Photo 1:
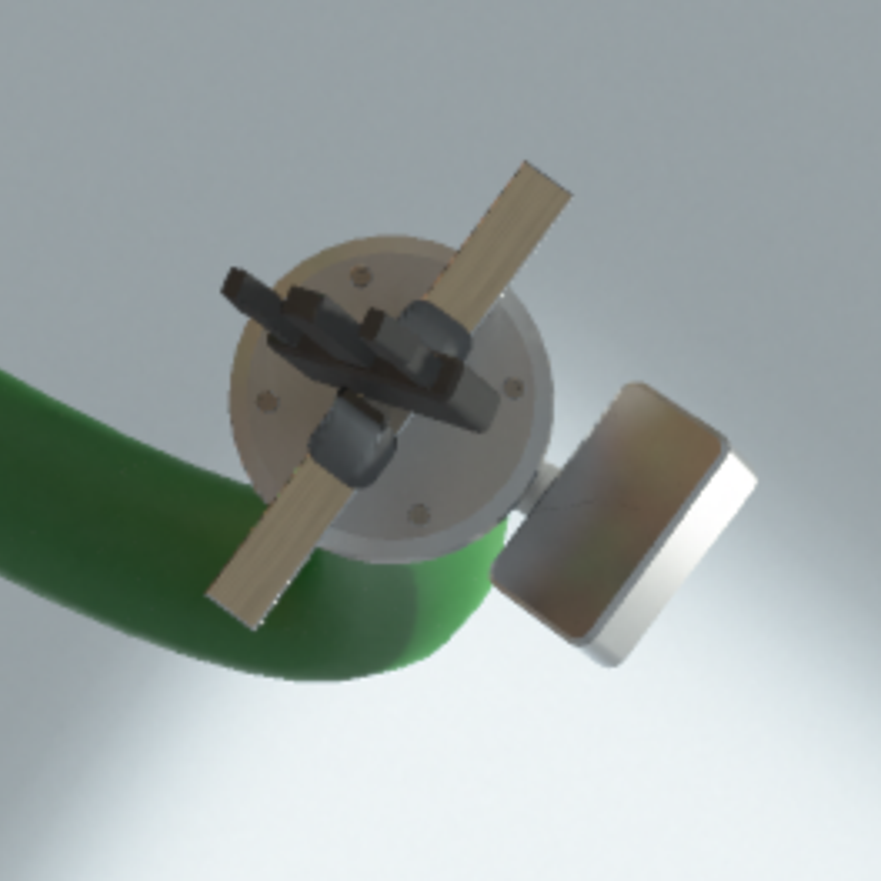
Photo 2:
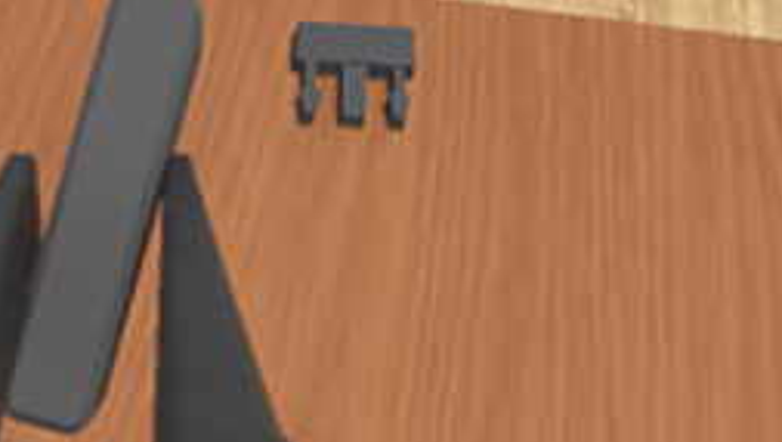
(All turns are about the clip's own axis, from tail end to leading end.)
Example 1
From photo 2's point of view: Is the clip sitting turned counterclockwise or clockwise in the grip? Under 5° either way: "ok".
Clockwise
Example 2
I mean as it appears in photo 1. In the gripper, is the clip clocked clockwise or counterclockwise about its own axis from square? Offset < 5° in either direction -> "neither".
Counterclockwise
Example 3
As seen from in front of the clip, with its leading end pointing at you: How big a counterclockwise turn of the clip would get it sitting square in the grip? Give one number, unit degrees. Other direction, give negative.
-16
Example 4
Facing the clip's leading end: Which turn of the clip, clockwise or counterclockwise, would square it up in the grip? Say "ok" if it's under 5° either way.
Clockwise
